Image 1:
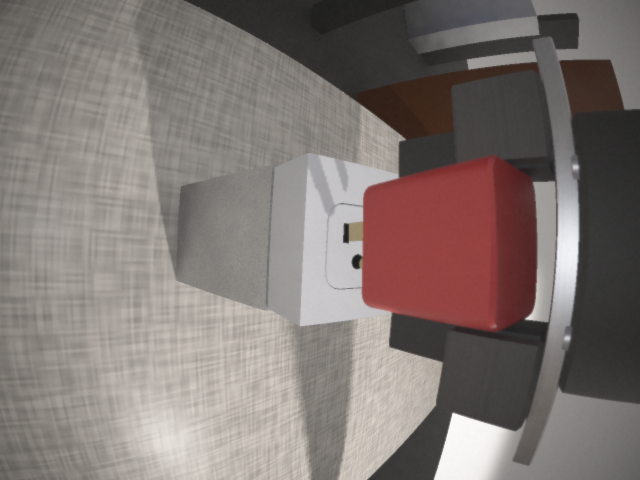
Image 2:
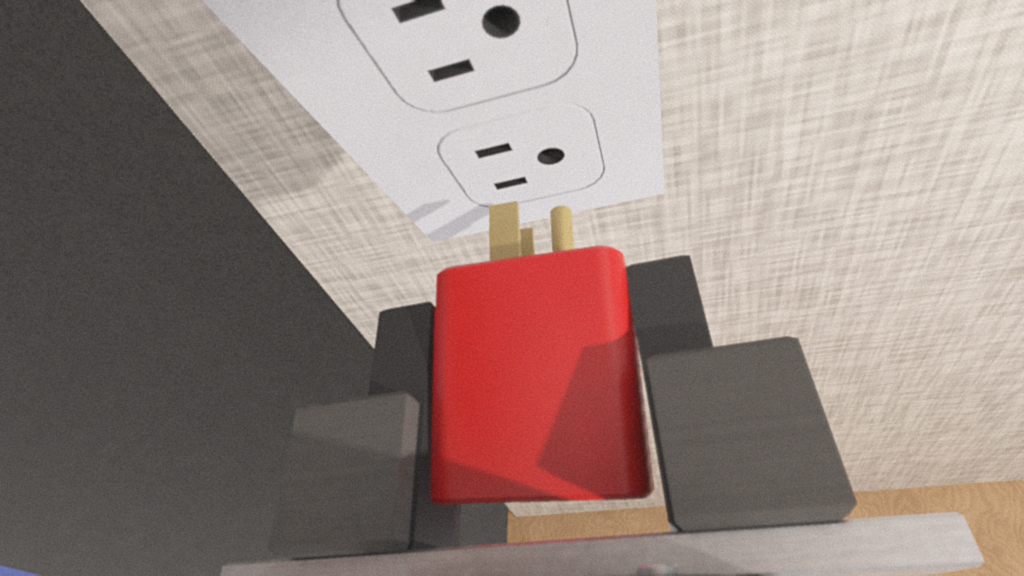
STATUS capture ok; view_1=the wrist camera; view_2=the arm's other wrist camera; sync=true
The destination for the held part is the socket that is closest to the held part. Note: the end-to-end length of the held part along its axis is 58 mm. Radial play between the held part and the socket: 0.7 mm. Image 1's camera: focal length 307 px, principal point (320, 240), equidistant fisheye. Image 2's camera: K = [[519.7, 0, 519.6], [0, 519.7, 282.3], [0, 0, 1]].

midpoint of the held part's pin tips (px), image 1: (364, 247)
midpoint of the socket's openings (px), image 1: (358, 247)
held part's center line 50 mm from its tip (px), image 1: (489, 244)
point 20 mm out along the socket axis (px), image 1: (394, 249)
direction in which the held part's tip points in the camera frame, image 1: [-0.51, 0.03, 0.86]
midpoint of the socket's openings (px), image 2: (524, 162)
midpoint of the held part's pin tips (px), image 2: (534, 213)
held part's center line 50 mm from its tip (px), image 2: (545, 450)
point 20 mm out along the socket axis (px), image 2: (532, 242)
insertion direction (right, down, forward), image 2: [-0.08, -0.91, 0.40]
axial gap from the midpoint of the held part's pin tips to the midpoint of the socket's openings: 9.9 mm
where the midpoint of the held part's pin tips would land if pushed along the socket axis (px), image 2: (530, 176)
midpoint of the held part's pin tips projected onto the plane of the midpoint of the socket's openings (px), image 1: (347, 246)

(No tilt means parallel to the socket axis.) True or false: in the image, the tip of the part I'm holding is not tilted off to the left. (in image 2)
True

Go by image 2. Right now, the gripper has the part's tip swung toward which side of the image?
Right

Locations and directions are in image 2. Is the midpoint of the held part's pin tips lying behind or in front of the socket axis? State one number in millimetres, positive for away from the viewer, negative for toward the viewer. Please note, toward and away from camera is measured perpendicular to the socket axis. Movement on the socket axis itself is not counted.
5.4

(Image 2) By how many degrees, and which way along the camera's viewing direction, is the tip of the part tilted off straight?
3° toward the camera

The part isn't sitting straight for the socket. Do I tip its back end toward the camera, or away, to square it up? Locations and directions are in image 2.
Toward

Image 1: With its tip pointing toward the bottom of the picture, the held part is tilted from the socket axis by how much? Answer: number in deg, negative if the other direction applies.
3

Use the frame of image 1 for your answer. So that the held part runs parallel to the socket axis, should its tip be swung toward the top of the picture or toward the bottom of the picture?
up
